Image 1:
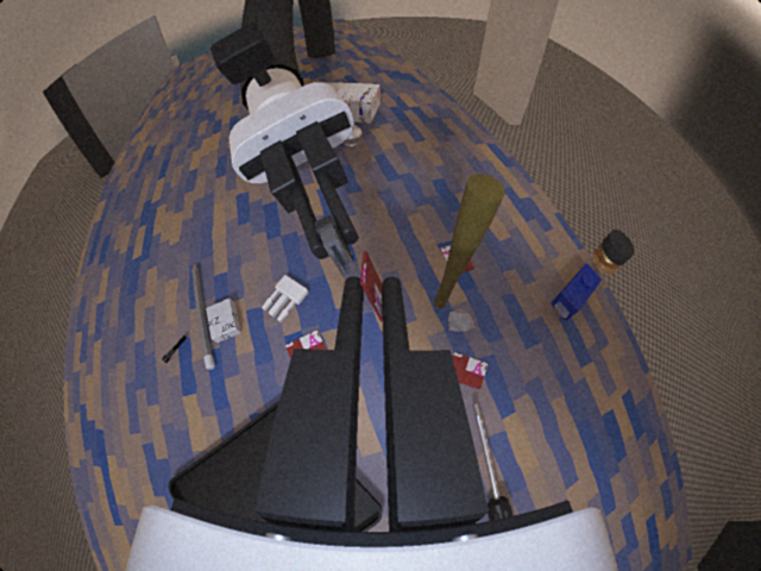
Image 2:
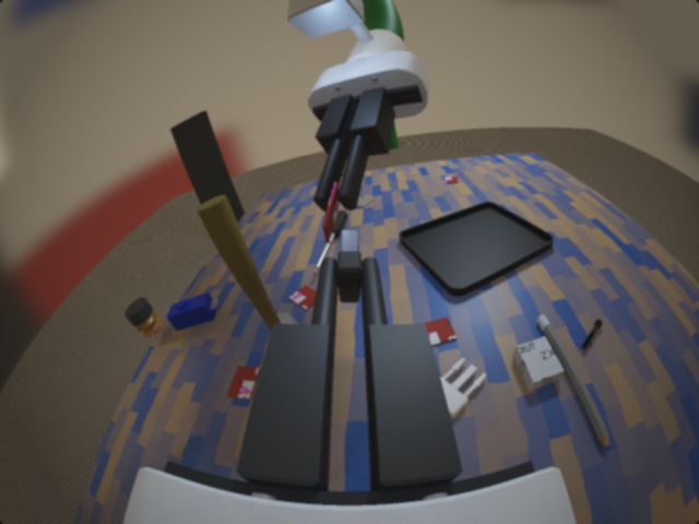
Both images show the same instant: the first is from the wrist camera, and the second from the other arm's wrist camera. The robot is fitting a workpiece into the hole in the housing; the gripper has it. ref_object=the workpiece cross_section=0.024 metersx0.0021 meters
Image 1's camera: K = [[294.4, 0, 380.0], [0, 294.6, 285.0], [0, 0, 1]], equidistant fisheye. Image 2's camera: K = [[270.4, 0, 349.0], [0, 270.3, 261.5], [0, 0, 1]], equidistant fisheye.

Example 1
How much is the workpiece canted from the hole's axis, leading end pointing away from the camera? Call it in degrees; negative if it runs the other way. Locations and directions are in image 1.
16
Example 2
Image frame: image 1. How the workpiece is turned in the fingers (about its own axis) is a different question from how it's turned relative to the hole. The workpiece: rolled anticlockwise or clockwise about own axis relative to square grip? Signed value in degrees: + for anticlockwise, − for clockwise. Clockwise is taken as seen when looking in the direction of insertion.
23
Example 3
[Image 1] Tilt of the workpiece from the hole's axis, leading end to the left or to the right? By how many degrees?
13° right
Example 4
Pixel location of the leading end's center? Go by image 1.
(373, 269)
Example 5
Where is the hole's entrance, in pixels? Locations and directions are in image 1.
(341, 260)
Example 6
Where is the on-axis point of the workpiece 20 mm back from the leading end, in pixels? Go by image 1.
(373, 289)
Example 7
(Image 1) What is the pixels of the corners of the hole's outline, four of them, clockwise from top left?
(330, 247), (334, 244), (351, 273), (347, 275)
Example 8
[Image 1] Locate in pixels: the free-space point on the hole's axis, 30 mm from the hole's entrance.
(354, 296)
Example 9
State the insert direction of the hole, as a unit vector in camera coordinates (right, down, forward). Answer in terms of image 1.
[-0.31, -0.67, 0.68]
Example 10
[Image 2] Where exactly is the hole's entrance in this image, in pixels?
(349, 249)
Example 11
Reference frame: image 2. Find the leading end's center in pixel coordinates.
(325, 235)
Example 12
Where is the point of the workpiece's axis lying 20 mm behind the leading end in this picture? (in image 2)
(333, 208)
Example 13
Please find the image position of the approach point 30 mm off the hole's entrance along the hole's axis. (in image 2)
(349, 213)
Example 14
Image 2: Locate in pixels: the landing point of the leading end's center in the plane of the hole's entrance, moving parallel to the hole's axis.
(324, 253)
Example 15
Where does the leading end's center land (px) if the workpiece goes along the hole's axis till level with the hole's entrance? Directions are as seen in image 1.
(366, 254)
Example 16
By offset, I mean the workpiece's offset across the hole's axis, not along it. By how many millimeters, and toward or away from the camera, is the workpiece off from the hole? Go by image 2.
4.9 mm away from the camera.
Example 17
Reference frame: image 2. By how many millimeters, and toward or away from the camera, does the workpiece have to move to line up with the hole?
4.9 mm toward the camera.
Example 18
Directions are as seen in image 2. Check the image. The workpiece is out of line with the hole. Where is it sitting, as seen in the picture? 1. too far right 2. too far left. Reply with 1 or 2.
2
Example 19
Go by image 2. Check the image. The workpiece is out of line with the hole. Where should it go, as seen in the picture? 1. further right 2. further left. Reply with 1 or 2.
1
